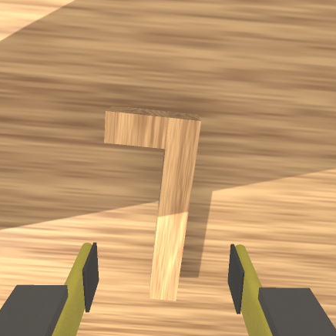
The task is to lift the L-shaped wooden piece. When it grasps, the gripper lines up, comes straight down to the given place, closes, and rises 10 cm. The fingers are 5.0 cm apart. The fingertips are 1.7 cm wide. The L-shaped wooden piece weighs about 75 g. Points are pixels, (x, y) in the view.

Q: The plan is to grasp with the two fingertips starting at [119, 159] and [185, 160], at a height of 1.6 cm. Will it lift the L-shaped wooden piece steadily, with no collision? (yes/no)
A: no
